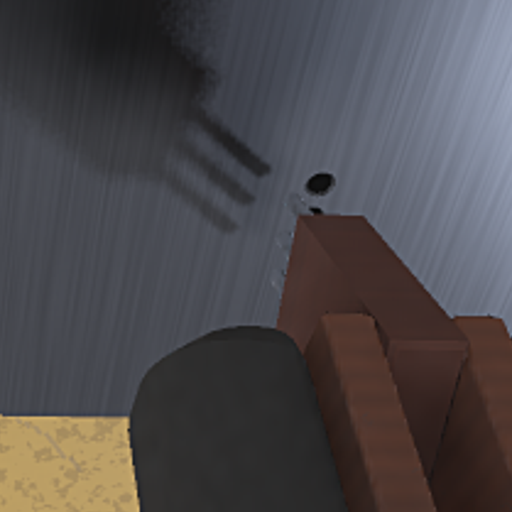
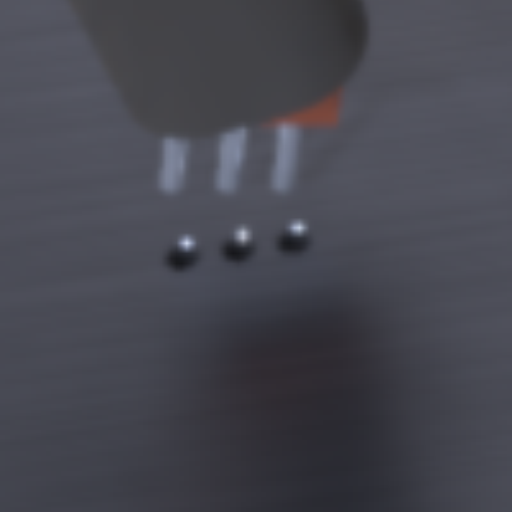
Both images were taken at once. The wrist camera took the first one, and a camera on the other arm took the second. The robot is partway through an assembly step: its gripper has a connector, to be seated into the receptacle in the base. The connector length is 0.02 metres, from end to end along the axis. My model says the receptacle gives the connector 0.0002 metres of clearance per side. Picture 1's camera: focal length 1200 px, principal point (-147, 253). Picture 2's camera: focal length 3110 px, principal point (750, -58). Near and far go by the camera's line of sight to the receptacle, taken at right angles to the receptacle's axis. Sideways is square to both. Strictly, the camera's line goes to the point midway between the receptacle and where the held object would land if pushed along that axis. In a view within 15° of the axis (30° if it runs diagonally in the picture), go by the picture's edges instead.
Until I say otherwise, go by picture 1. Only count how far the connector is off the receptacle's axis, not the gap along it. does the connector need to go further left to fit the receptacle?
no
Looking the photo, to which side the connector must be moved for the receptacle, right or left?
Right
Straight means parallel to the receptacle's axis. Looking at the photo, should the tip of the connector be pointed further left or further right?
It should be pointed further right.
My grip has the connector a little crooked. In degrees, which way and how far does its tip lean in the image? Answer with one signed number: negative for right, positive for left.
6°
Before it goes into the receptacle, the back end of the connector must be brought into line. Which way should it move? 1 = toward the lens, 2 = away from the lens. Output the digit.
2
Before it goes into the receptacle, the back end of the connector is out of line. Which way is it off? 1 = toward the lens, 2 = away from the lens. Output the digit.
1
